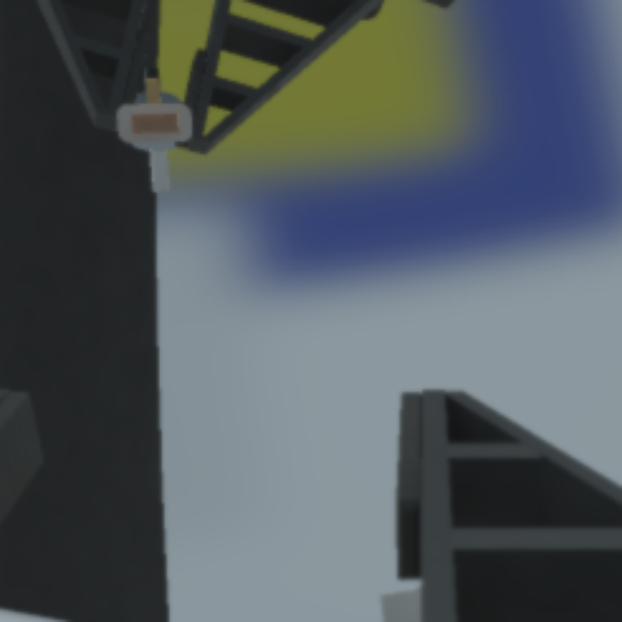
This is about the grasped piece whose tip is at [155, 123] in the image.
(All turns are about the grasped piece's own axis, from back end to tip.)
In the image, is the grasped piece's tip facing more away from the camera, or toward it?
toward

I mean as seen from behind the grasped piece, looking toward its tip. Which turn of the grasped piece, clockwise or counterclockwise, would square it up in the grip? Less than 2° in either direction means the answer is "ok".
counterclockwise

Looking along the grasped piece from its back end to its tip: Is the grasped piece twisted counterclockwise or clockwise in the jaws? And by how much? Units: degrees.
17° clockwise

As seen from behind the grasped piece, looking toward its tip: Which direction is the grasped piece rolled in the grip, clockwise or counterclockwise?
clockwise
